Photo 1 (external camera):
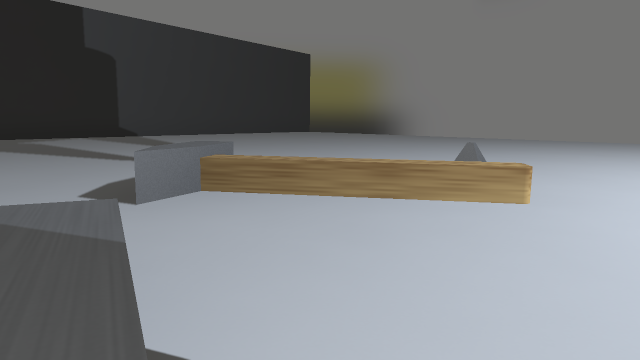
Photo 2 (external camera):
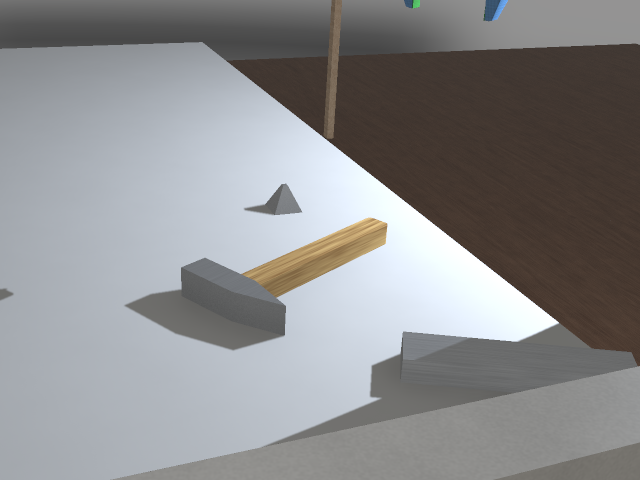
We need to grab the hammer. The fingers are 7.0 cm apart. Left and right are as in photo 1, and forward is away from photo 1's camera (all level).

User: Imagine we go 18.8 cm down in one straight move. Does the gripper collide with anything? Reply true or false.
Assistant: false
